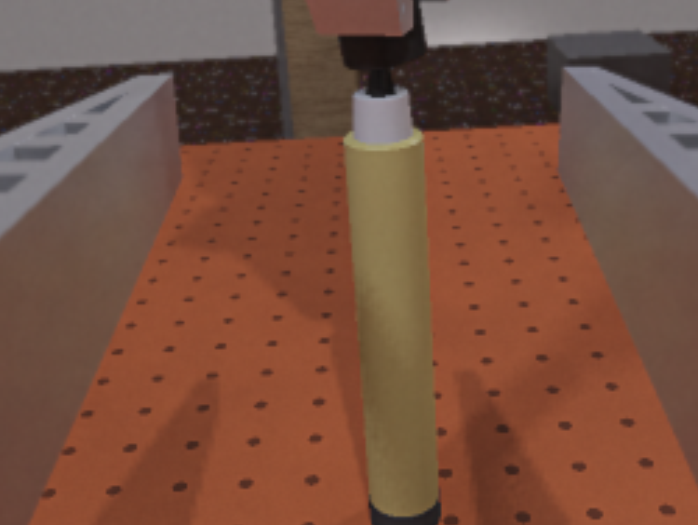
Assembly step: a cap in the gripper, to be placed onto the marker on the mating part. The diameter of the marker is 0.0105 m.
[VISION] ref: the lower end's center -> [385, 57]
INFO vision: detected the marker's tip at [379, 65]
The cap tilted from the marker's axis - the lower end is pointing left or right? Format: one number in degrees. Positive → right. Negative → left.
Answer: +7
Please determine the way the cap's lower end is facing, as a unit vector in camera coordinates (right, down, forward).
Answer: [0.18, 0.93, 0.32]
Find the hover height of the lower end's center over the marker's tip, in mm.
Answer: 1.0 mm
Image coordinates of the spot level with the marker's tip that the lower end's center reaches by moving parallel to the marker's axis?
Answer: [385, 63]
